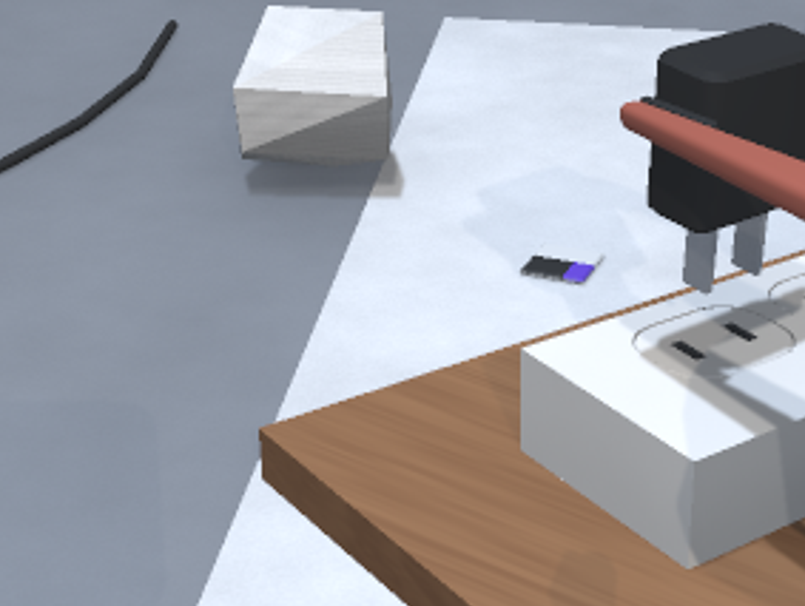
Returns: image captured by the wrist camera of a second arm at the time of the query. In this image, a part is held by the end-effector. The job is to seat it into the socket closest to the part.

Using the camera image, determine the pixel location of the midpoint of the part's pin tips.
x=721, y=279
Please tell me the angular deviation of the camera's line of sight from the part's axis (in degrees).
63
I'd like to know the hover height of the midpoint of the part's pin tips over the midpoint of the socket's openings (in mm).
12.1
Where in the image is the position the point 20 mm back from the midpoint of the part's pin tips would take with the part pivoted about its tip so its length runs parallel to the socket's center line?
x=728, y=177
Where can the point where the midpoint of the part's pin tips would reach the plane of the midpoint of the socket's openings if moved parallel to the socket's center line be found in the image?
x=717, y=337
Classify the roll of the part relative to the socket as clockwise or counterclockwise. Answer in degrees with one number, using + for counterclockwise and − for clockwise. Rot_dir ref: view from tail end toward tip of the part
4
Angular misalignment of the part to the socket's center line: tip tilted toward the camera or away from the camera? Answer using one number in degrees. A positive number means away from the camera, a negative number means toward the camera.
1
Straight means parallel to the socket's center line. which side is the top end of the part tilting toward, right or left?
right
